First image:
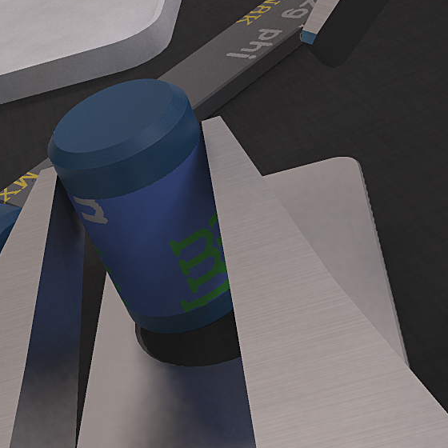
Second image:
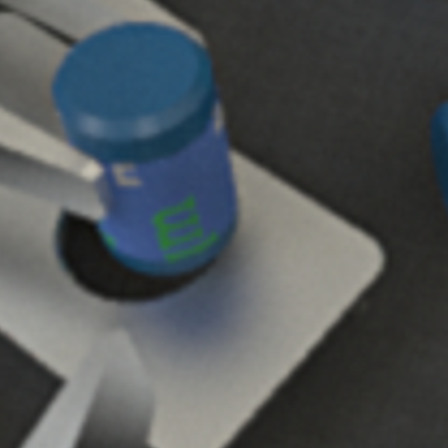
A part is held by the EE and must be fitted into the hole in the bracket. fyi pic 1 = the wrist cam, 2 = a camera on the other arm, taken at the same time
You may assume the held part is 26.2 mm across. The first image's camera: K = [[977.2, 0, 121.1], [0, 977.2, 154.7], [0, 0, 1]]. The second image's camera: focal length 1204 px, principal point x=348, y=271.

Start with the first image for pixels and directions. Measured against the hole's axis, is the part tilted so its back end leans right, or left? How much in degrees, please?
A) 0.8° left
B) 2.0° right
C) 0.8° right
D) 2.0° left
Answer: D
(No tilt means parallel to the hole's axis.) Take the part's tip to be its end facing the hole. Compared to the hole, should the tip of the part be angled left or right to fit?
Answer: Left.
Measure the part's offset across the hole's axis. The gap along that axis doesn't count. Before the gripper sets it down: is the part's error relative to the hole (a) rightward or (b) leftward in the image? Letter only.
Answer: b
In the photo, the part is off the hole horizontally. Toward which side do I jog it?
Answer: The right side
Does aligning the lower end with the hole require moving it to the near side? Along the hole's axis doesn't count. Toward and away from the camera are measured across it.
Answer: Yes
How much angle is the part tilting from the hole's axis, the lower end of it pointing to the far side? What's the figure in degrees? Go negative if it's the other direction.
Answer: 2.0
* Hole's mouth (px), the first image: x=217, y=304
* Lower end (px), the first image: x=194, y=291
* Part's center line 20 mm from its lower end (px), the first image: x=157, y=211
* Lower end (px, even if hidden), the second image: x=173, y=222
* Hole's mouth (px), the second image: x=140, y=228
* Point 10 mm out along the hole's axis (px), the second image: x=130, y=198
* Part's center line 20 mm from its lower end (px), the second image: x=153, y=155
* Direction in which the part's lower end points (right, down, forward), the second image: [0.05, 0.56, 0.83]
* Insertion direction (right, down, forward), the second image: [0.03, 0.52, 0.85]
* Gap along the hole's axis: 1 mm
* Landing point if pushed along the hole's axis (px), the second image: x=173, y=224
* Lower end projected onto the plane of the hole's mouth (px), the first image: x=195, y=294
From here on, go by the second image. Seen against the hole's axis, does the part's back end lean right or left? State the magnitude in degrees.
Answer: 0.1° left
